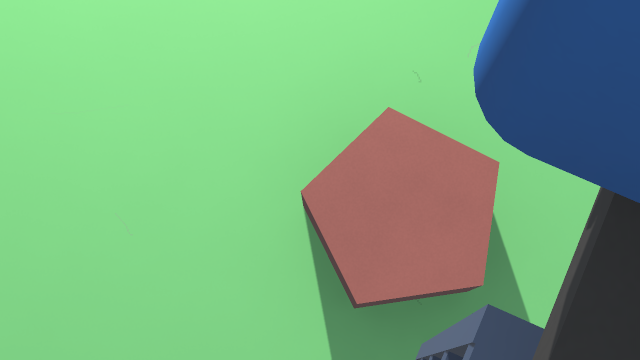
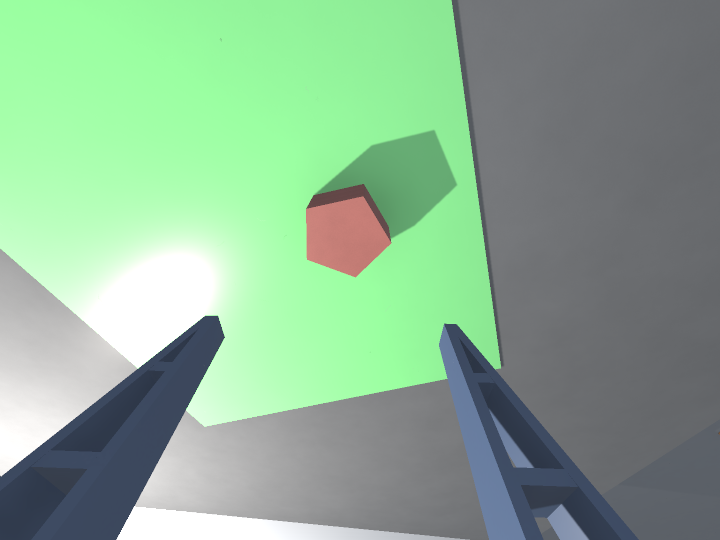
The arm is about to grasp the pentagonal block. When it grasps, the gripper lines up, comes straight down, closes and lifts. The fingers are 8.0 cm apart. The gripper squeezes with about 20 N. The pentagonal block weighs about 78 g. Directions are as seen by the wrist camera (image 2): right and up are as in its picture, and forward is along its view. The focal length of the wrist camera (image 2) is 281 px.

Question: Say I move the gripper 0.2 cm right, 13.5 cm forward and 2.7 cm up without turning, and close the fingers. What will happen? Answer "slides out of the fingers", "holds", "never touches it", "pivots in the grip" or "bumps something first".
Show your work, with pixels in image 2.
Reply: Open fingertips: [302, 262] and [397, 265]
Their height above the table: 1.2 cm
Way in: clear.
The fingers overlap it by 1.9 cm from their tips.
They meet a corner or a slope.
That's too steep for friction to hold.
Answer: slides out of the fingers
